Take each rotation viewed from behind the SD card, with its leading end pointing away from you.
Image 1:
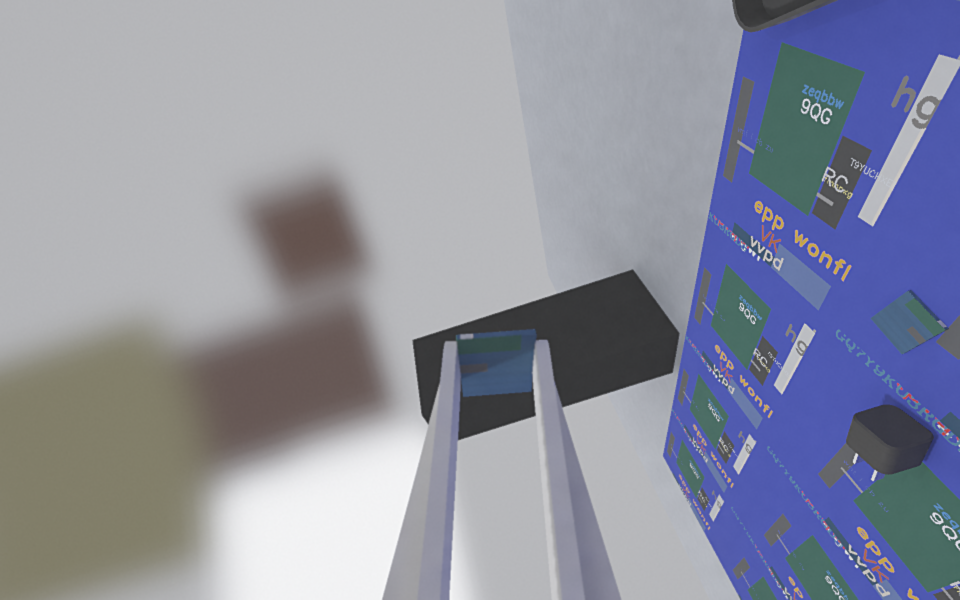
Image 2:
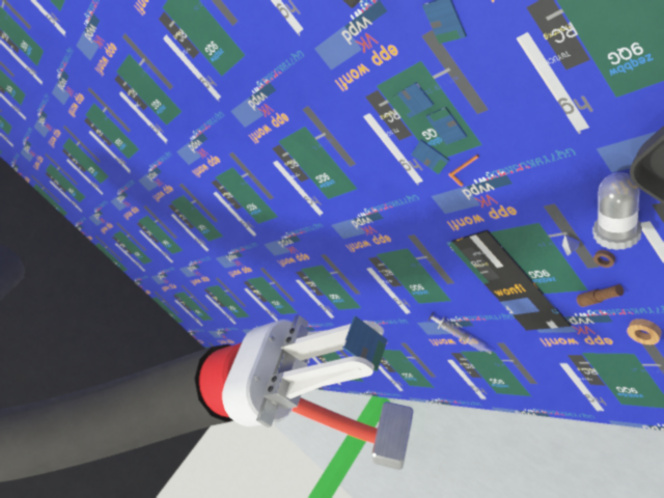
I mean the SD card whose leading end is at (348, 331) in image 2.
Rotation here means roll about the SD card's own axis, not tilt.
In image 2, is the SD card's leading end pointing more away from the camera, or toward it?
toward

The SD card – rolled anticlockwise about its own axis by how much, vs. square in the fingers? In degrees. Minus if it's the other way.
4.3

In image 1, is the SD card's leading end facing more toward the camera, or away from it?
away
